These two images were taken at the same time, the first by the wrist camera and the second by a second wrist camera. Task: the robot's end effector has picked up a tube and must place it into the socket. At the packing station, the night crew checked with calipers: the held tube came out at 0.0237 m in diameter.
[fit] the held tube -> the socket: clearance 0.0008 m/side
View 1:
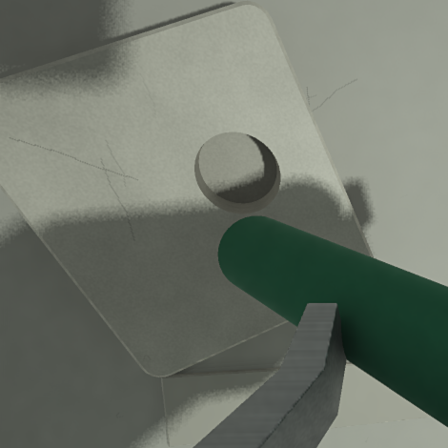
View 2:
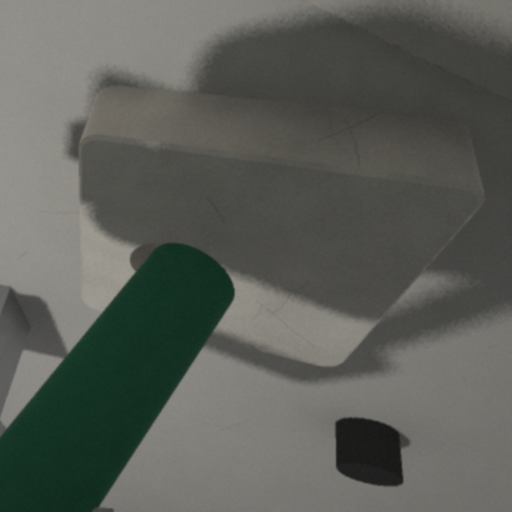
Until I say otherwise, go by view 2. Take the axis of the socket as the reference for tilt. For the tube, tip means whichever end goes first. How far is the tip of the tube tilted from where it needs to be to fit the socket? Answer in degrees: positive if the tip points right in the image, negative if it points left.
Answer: +19.6°

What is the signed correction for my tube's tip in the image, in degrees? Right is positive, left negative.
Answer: -19.6°

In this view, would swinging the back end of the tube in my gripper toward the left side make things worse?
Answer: Yes

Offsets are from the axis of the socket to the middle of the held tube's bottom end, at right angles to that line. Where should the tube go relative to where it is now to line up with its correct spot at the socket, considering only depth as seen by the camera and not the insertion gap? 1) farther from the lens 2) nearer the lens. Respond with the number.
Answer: 1

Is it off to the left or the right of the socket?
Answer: right

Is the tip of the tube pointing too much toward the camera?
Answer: No

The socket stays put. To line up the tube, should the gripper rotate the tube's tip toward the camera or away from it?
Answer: Rotate the tip 8.0° toward the camera.

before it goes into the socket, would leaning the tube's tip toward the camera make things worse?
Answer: no
